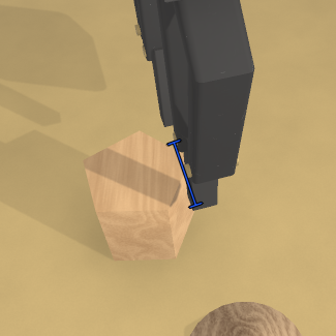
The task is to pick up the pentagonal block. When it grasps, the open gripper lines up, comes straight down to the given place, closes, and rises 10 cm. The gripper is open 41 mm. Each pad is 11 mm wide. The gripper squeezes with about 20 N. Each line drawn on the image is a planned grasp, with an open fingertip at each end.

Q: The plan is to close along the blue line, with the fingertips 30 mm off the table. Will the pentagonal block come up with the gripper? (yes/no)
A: no
